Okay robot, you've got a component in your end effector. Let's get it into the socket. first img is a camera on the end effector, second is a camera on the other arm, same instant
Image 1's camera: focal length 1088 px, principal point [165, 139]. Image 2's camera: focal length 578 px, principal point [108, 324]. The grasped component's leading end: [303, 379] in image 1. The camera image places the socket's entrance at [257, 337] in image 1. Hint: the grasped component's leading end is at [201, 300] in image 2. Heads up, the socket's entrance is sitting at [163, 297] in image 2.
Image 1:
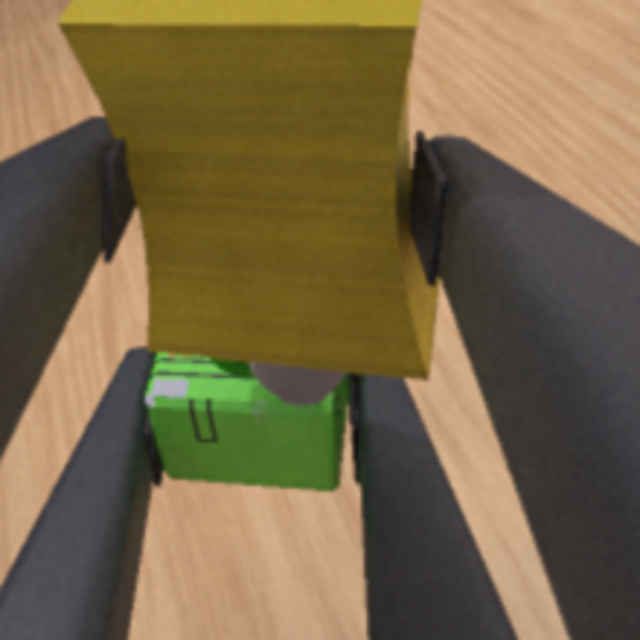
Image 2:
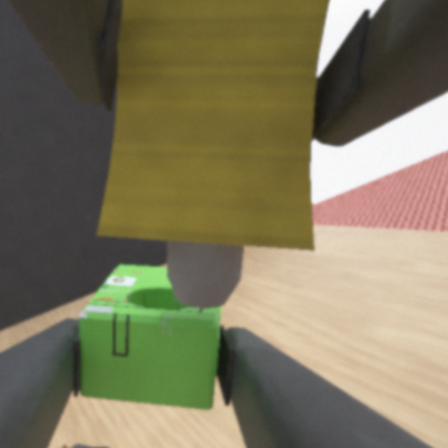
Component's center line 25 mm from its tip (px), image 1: [286, 261]
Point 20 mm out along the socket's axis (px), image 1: [242, 246]
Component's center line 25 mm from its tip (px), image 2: [210, 173]
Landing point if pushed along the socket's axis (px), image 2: [200, 316]
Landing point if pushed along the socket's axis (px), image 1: [305, 394]

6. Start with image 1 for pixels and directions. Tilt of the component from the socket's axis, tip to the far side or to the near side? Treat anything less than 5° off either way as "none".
none

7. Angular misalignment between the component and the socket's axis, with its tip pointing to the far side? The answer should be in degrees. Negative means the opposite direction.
1.9

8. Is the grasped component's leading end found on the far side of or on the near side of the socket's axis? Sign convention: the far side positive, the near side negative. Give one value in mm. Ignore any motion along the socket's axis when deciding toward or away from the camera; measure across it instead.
-13.0

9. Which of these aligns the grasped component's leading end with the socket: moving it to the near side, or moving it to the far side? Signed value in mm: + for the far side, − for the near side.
13.0

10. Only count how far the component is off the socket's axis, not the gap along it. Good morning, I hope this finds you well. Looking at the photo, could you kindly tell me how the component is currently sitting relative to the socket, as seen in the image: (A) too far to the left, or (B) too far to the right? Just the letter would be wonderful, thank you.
B

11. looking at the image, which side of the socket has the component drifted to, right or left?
right

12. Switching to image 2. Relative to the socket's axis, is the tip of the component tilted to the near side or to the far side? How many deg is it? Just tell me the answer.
Far side, 1.9°
